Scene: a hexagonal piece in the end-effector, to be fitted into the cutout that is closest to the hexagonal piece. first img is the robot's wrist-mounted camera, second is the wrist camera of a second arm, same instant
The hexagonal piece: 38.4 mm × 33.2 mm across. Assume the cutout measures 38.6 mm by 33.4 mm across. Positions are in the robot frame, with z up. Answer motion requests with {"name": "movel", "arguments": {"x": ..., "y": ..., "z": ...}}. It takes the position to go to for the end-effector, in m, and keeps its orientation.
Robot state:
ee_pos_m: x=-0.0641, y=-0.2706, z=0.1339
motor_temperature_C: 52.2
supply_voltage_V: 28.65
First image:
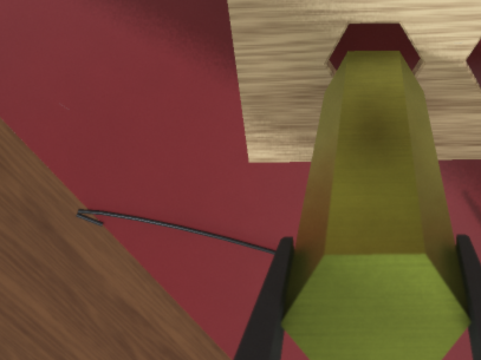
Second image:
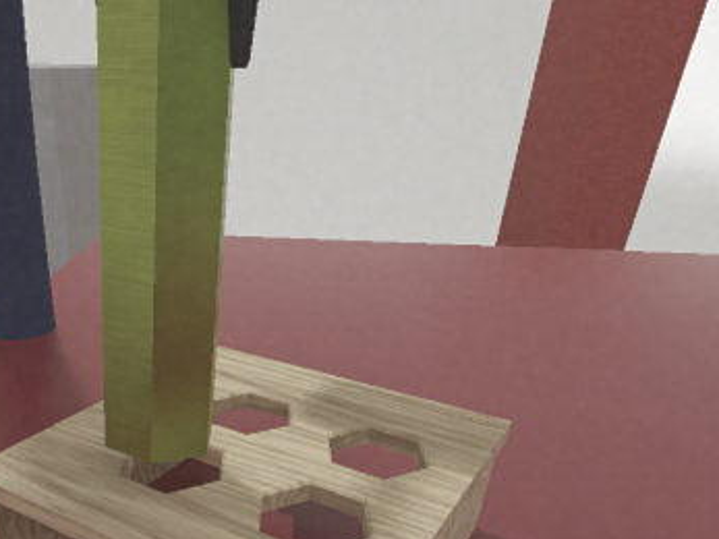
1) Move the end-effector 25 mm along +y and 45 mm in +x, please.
{"name": "movel", "arguments": {"x": -0.0191, "y": -0.2456, "z": 0.1339}}
